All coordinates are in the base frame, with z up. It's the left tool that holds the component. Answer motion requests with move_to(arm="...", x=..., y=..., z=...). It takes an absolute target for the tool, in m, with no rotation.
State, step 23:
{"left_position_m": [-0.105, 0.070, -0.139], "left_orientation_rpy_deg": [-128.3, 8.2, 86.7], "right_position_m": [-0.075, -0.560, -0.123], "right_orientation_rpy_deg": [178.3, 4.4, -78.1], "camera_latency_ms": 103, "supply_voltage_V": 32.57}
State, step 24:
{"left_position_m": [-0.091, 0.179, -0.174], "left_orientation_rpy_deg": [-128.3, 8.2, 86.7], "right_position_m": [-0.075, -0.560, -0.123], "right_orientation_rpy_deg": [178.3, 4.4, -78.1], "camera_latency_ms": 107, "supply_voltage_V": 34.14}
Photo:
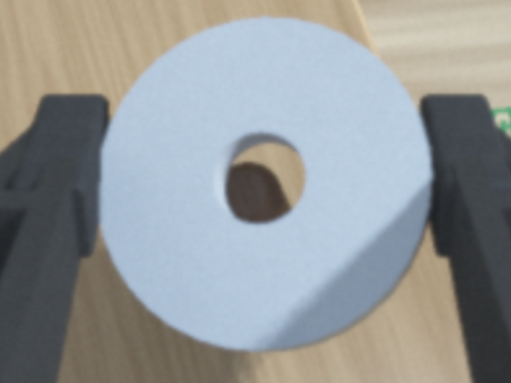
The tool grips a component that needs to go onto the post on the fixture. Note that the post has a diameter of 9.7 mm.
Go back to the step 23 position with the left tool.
move_to(arm="left", x=-0.105, y=0.070, z=-0.139)
